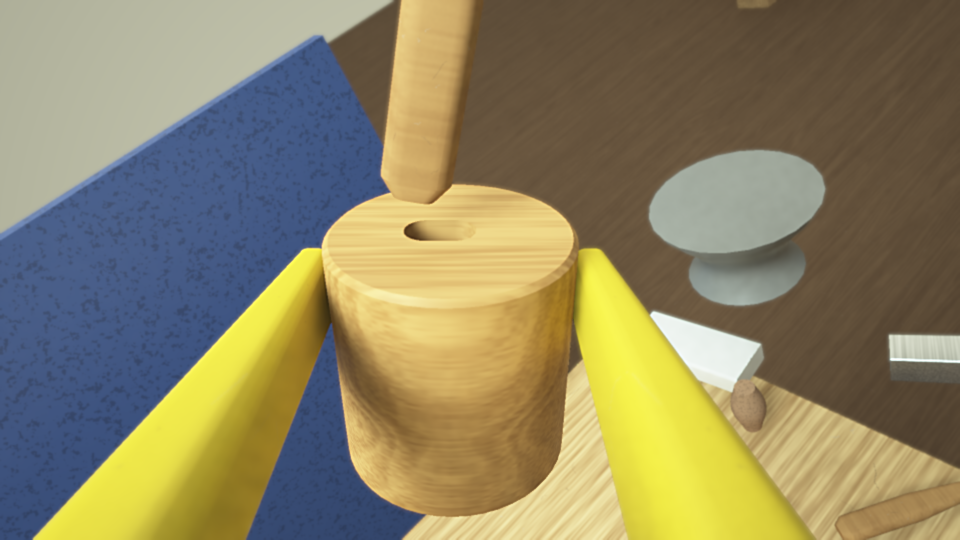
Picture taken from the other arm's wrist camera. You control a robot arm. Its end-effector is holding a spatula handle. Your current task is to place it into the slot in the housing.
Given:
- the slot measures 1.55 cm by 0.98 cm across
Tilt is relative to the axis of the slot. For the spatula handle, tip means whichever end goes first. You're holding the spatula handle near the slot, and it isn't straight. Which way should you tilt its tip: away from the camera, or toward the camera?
away
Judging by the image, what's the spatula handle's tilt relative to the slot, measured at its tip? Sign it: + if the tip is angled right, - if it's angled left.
-11°
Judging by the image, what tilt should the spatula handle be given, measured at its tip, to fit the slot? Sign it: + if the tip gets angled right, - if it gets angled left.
11°
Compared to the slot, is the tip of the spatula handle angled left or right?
Left.
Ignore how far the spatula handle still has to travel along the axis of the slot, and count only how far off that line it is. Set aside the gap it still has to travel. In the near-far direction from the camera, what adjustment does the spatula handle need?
Move it farther from the camera.
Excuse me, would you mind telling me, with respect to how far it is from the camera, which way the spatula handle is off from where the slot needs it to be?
Too near the camera
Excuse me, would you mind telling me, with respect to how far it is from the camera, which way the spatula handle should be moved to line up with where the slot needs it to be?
Farther from the camera
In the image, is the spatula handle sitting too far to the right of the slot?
No
